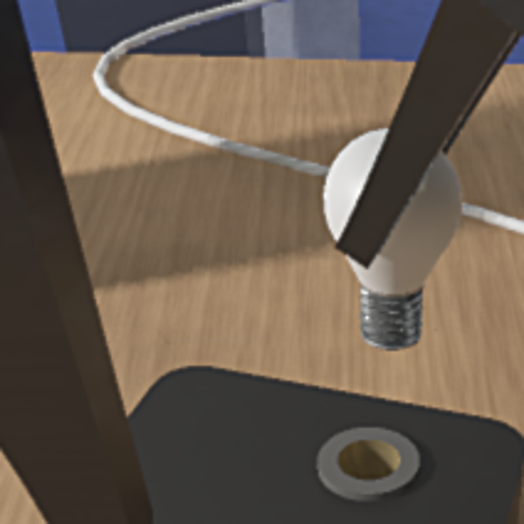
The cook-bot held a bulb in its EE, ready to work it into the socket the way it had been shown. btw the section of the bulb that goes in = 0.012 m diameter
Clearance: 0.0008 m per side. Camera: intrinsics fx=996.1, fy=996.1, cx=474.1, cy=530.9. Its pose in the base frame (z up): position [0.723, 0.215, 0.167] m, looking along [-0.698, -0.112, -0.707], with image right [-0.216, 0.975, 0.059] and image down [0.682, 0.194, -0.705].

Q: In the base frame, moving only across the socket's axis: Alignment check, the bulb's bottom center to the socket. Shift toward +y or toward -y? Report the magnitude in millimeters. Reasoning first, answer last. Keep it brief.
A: Move to the right ≈ -4.8 mm, along [-0.29, 0.96, 0.00]
Move away from the viewer ≈ 1.1 mm, along [-0.96, -0.29, 0.00]
y: -4.8 × 0.96 + 1.1 × -0.29 = -4.9 mm
=> 4.9 mm -y
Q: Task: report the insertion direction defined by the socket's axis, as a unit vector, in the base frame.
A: [0.00, 0.00, -1.00]
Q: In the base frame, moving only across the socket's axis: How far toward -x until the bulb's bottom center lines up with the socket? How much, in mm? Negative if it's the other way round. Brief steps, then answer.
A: Move to the right ≈ -4.8 mm, along [-0.29, 0.96, 0.00]
Move away from the viewer ≈ 1.1 mm, along [-0.96, -0.29, 0.00]
x: -4.8 × -0.29 + 1.1 × -0.96 = 0.3 mm
=> -0.3
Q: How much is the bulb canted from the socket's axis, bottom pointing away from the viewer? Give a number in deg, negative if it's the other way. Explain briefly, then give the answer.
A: Bottom at (391, 335)
20 mm back along its center line: (393, 237)
If it were straight, that would be at (391, 240)
The difference has a component of 3.6 px away from the viewer
At about 2.83 px/mm, that's 3.6 / 2.83 = 1.3 mm
Its rear end leans asin(1.3 / 20) = 4° that way, so its bottom points toward the viewer
=> -4
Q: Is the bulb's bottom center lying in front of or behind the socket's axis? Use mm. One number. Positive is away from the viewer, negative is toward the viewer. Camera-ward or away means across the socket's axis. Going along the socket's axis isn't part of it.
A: -1.1
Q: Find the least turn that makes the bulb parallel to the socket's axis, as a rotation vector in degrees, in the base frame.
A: [0, 4, 0]
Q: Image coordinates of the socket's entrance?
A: (368, 459)
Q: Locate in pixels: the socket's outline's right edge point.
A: (400, 459)
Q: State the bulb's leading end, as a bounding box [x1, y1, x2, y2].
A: [361, 320, 420, 351]
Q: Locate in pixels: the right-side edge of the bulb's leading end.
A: (421, 336)
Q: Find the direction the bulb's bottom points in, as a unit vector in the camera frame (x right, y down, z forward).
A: [-0.07, 0.75, 0.66]
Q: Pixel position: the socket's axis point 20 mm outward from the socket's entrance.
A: (367, 384)
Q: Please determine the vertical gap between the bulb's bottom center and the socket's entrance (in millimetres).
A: 32.4
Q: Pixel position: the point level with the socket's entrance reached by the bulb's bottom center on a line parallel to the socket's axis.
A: (391, 462)
